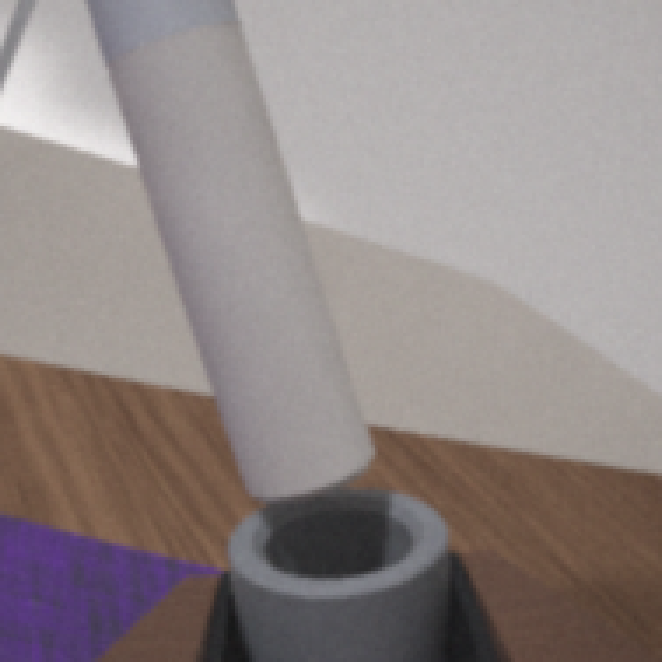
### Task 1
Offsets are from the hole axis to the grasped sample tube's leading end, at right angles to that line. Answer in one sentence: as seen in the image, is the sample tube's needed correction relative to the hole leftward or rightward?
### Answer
Its needed correction is rightward.
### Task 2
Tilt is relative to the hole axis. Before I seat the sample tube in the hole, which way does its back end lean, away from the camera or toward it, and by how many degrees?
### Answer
Away from the camera, by 6 degrees.
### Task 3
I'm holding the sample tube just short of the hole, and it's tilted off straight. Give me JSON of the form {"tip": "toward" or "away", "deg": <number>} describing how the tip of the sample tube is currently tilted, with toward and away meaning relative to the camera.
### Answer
{"tip": "toward", "deg": 6}
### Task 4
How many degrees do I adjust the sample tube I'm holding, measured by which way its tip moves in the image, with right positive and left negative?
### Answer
-12°
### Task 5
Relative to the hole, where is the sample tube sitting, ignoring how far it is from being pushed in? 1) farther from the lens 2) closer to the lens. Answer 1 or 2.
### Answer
1
